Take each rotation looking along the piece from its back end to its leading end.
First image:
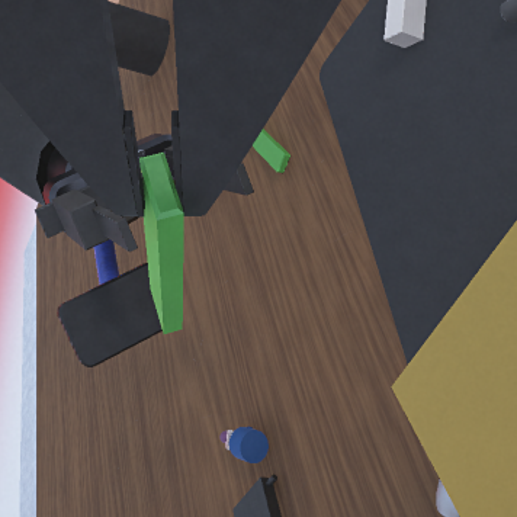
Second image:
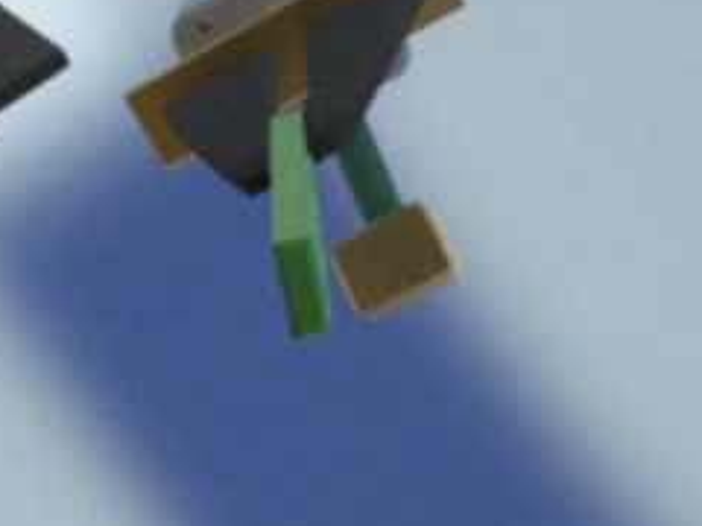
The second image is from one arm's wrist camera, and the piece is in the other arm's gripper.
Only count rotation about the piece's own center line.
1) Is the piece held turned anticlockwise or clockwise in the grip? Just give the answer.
anticlockwise

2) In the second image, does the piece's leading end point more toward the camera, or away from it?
toward

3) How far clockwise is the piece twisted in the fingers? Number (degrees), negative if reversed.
-17

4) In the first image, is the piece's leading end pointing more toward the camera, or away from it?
away
